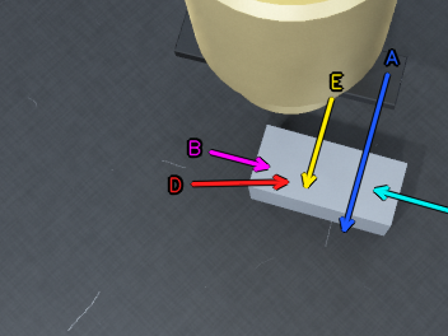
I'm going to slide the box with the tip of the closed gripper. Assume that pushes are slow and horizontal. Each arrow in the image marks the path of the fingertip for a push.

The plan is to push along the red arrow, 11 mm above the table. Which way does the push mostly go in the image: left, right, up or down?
right

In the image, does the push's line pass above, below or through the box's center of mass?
Through it

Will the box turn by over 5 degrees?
No.
